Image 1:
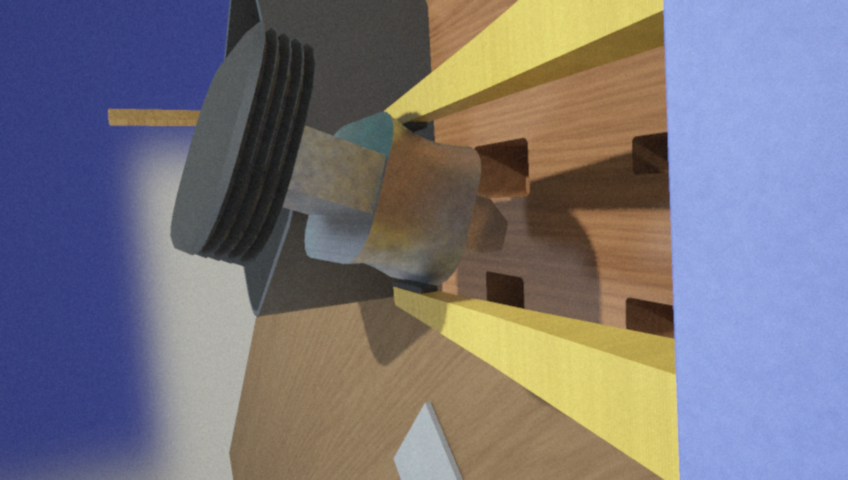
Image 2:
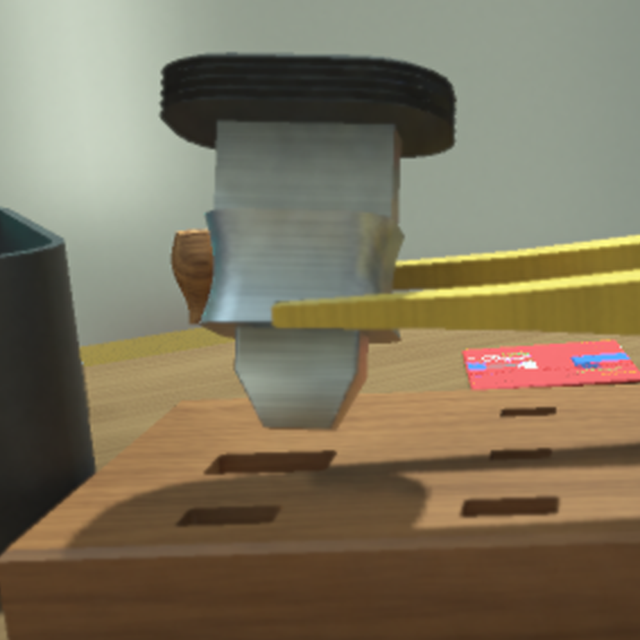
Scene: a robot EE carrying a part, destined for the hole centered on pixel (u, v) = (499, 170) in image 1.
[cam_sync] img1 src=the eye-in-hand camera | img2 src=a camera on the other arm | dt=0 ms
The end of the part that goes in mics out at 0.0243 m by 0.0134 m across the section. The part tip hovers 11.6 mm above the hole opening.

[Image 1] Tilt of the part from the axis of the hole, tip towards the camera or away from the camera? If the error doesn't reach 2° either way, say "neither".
Away

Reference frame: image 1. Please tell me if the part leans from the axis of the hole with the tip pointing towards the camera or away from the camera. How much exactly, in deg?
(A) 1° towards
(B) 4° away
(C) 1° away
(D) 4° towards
B

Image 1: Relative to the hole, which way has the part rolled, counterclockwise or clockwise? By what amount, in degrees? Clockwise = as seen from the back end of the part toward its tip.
1° counterclockwise

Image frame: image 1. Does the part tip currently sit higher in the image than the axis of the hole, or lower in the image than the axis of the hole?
Lower

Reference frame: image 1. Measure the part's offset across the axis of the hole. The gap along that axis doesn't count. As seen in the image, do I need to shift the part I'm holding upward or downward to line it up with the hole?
upward

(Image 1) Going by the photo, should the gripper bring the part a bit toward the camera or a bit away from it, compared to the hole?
A bit away from the camera, 10 mm.

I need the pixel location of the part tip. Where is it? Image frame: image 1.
[488, 235]

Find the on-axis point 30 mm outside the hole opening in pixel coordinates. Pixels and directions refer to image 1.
[401, 173]

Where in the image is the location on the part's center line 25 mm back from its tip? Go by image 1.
[404, 208]

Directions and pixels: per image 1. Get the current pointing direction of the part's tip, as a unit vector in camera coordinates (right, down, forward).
[0.83, 0.24, 0.50]

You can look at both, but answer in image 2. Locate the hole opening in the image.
[271, 462]

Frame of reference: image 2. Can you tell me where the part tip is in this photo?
[300, 428]

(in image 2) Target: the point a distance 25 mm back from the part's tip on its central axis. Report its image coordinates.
[304, 303]

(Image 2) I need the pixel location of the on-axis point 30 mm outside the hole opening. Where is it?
[257, 323]

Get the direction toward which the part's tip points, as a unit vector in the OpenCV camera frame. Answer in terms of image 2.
[-0.03, 1.00, -0.07]

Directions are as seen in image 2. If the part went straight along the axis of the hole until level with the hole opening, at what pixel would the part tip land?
[305, 484]

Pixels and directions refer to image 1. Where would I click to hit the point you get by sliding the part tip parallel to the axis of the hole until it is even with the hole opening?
[525, 231]

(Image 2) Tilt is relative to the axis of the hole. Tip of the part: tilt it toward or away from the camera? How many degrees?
Away, 18°
